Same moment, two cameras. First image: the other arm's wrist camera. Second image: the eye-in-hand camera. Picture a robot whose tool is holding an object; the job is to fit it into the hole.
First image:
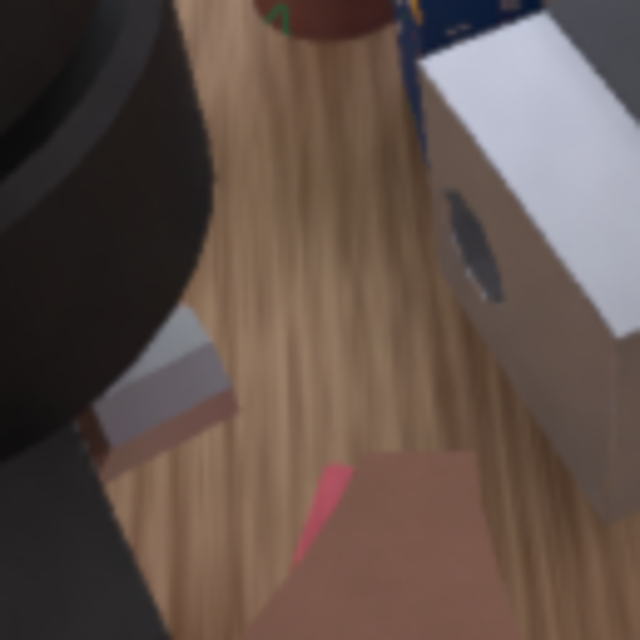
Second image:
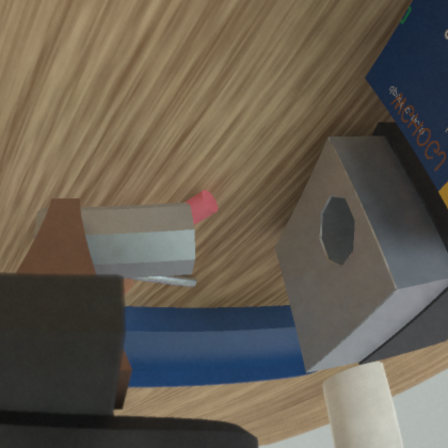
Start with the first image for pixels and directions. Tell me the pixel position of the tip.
(211, 357)

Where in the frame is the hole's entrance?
(472, 248)

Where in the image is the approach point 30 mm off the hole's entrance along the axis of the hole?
(299, 324)

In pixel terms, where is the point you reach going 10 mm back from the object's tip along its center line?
(153, 387)

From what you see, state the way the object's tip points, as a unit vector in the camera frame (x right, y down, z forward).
[0.84, -0.46, 0.28]

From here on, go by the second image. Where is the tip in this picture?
(189, 237)

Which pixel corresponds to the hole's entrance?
(336, 230)

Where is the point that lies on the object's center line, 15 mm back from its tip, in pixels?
(131, 240)

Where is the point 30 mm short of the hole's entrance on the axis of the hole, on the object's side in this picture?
(240, 237)

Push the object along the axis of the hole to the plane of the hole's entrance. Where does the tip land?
(337, 228)

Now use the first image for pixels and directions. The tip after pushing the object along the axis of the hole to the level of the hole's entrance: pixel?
(469, 243)

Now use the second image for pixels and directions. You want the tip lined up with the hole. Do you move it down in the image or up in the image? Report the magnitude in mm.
0.6 mm down

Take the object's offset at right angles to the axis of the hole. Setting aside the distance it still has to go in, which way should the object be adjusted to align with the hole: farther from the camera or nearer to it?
Farther

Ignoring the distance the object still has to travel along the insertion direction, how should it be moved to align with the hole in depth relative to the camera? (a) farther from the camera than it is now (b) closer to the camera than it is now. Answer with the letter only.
a

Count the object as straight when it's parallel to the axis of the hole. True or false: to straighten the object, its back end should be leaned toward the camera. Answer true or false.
true

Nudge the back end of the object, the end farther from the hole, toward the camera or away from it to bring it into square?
Toward the camera

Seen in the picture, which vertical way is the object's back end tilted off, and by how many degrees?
Down, 2°

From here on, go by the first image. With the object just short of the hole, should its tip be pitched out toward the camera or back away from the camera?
Out toward the camera

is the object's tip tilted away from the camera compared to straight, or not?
yes
